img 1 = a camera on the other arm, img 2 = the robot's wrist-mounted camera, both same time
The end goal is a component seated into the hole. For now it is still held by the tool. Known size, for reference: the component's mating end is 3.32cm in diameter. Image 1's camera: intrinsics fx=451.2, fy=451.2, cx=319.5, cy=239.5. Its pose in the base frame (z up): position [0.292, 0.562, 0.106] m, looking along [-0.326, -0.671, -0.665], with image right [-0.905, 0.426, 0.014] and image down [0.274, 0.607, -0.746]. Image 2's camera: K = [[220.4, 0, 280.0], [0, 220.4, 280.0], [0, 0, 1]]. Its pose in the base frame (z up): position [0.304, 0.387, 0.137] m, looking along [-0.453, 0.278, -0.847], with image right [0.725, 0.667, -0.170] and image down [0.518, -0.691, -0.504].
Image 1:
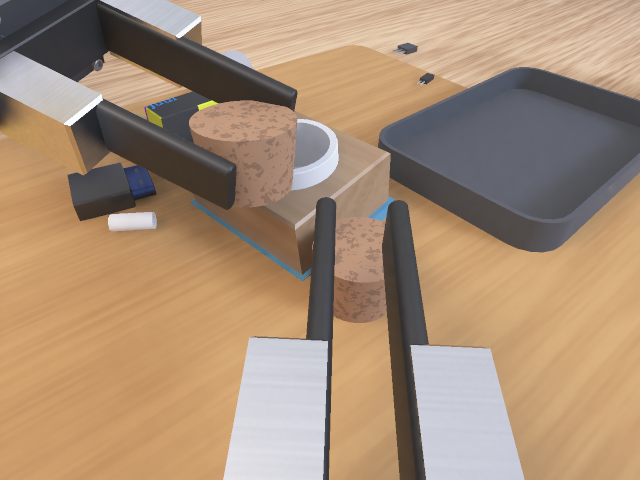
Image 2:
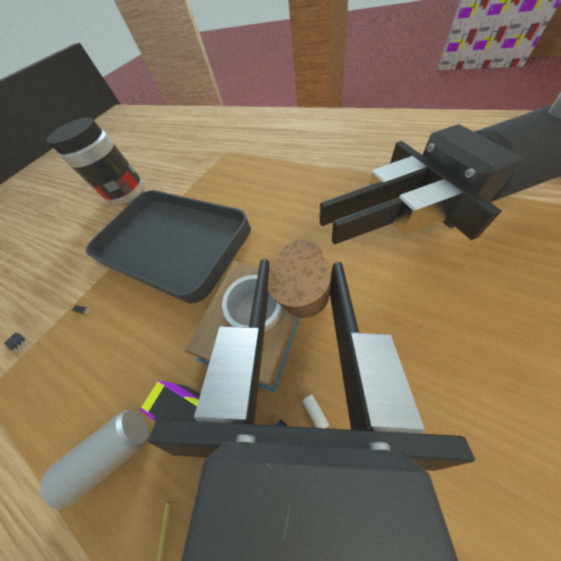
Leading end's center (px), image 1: (249, 184)
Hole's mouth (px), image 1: (289, 144)
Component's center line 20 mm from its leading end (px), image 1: (245, 132)
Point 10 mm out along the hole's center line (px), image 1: (287, 123)
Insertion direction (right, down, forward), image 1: [0.07, 0.68, 0.73]
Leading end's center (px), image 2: (304, 294)
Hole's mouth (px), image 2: (251, 301)
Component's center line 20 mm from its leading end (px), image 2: (298, 280)
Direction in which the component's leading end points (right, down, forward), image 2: [0.25, 0.47, 0.85]
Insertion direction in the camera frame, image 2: [0.06, 0.47, 0.88]
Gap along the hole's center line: 6.1 mm
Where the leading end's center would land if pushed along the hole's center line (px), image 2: (304, 298)
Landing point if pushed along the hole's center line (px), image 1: (252, 197)

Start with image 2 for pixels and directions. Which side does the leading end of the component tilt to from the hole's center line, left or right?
Right

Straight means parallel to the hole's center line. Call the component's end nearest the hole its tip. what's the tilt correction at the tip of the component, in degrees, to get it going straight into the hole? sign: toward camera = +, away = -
-2.2°

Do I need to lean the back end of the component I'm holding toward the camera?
Yes.

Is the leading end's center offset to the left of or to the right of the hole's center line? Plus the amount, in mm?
Right, 34.4 mm

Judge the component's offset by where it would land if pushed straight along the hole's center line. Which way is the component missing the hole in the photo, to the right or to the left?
It's missing it to the right.

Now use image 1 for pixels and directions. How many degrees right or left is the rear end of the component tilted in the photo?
6.4° right.

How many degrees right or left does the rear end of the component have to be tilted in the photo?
6.4° left.
